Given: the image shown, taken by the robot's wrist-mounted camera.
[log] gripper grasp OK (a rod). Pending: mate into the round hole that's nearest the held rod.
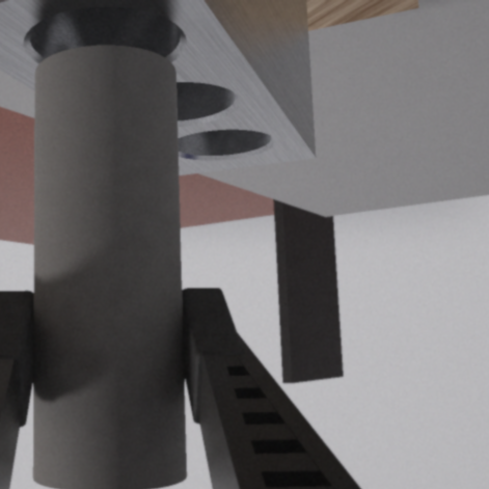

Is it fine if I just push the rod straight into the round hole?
Yes. It's lined up and straight, so push it straight in.
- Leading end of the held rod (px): x=105, y=75
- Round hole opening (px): x=105, y=46
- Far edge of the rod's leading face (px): x=105, y=100
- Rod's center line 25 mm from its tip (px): x=106, y=191
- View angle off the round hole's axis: 65°
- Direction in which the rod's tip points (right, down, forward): [-0.01, -0.99, 0.14]
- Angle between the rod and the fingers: 59°
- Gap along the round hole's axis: 6 mm
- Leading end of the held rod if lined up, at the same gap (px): x=105, y=74
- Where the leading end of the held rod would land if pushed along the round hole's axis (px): x=105, y=48
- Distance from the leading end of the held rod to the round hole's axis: 1 mm
